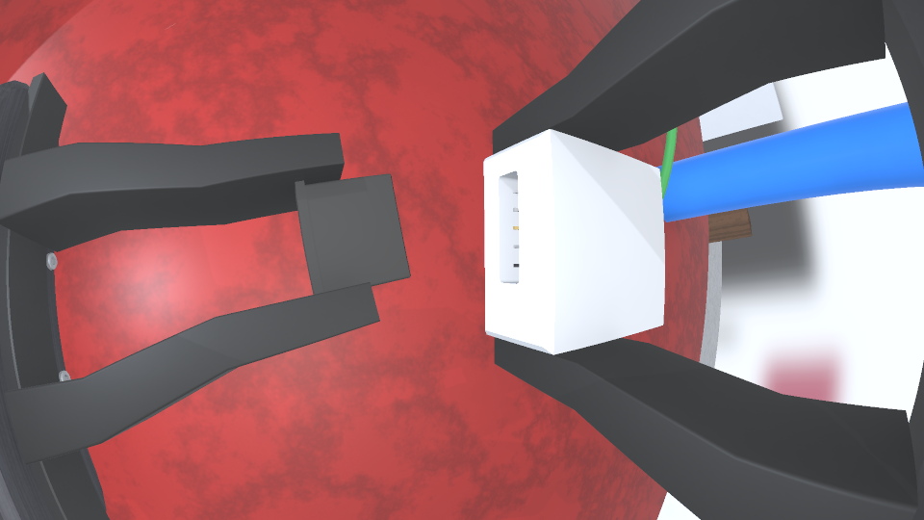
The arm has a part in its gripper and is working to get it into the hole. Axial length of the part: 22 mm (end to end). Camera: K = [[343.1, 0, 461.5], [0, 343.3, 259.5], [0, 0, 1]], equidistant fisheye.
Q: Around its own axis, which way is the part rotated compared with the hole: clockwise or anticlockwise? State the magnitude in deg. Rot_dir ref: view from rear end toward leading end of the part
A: Anticlockwise, 3°

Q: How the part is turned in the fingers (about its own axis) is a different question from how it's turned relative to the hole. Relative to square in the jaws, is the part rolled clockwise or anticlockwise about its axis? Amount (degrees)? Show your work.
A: Across its leading end, its midline runs from (387,176) to (407,277)
Square in the fingers, that would run from (385,179) to (409,276)
So it's rolled about 9° clockwise
Answer: Clockwise, 9°

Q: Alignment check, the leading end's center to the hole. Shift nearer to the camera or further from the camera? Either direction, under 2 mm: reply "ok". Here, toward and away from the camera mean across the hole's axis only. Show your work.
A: Leading end at (396,226), hole at (508,227)
Gap along the axis ≈ 21.0 mm
Pushed straight in, it lands at (475,230)
Its miss has a component of 33.0 px further from the camera
Scale that way ≈ 2.29 px/mm
Offset = 33.0 / 2.29 = 14.4 mm
Answer: Nearer

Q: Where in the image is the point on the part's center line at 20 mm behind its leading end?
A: (310,242)

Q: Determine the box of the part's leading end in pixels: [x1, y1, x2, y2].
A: [383, 172, 411, 277]

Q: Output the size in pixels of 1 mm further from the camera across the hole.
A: 2.7

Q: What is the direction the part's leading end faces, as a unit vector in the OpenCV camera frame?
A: [0.86, -0.19, 0.46]

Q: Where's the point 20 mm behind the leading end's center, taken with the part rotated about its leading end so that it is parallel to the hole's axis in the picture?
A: (309,224)
